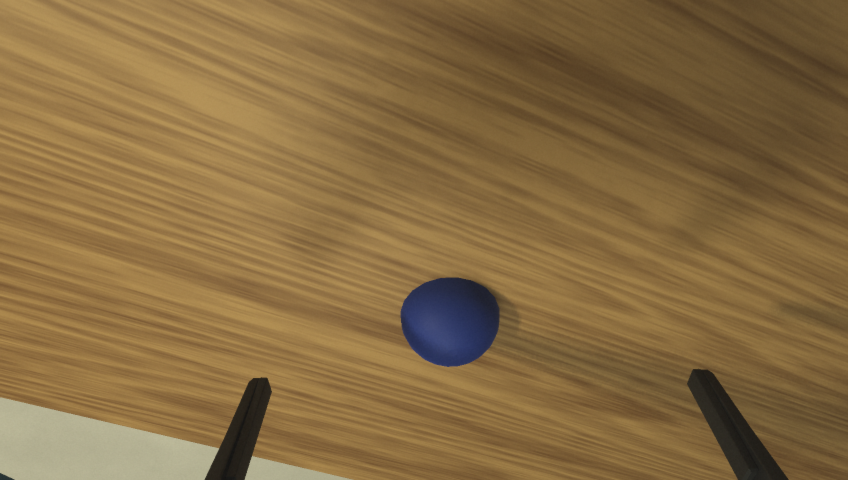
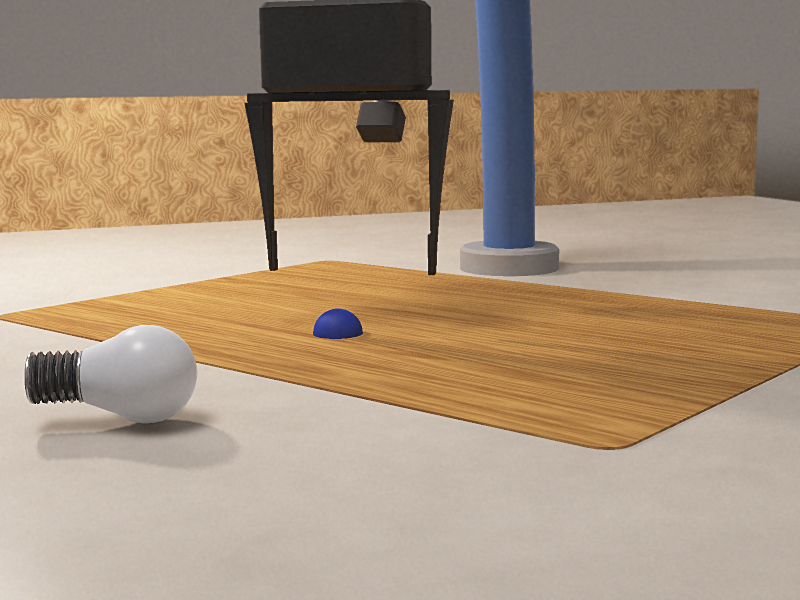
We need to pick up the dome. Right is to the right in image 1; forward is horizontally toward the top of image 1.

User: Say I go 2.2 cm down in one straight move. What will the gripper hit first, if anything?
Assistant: Nothing
